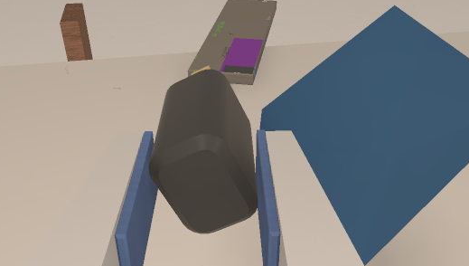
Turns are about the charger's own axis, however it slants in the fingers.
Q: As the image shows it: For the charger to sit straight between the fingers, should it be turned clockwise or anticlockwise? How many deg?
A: clockwise, 26°

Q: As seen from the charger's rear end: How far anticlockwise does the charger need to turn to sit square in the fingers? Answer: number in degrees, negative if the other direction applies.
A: -26
